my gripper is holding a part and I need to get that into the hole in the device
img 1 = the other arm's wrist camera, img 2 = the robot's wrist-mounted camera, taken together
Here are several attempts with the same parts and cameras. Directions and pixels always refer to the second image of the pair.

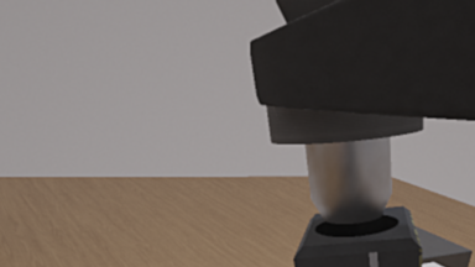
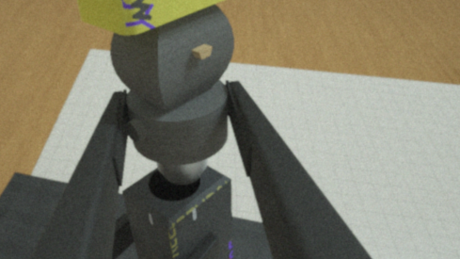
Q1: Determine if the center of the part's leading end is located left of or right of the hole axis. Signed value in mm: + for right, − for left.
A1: 4.2
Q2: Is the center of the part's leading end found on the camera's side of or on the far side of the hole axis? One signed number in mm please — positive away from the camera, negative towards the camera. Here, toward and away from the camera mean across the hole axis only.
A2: 4.9
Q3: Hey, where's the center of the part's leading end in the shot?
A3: (182, 171)

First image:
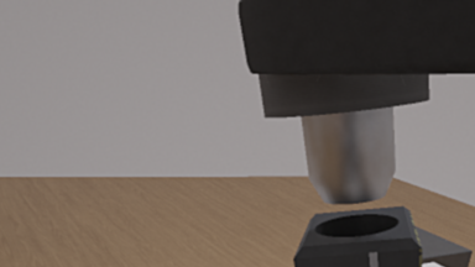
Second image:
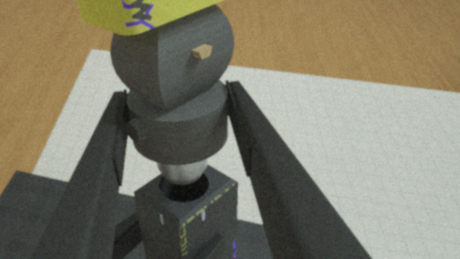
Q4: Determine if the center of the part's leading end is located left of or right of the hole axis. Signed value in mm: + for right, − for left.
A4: 0.0
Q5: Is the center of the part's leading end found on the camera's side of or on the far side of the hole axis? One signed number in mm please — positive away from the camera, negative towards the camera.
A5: 0.0
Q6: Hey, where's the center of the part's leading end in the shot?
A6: (182, 171)

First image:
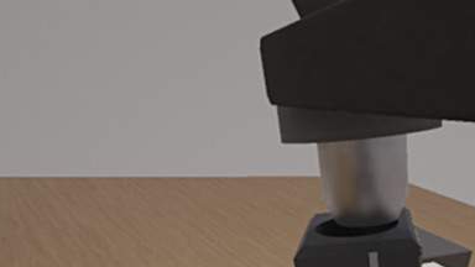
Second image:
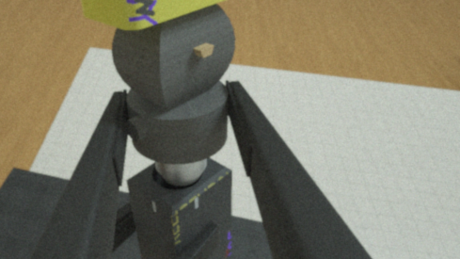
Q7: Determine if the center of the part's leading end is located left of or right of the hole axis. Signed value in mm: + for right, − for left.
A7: 1.8
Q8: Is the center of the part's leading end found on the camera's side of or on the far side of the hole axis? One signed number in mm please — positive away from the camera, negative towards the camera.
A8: -2.3
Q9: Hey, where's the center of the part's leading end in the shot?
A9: (181, 172)

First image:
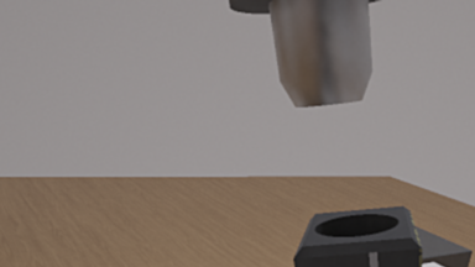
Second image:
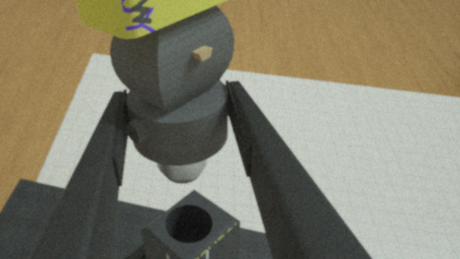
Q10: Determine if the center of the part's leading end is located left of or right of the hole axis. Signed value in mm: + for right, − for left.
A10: -0.8
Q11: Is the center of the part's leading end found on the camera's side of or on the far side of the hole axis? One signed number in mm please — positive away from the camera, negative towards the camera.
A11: 5.1
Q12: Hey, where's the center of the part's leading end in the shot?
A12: (182, 170)

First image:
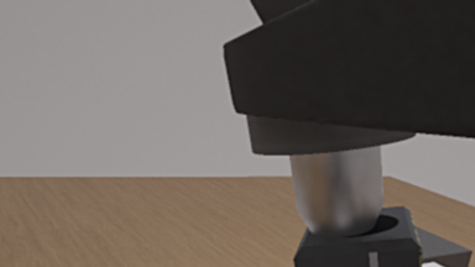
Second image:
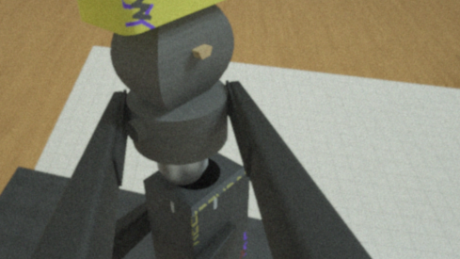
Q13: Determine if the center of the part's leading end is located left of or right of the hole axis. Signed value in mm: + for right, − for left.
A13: -5.2
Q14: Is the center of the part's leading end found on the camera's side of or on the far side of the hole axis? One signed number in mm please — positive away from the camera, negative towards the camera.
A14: 0.0
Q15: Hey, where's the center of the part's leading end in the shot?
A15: (182, 171)
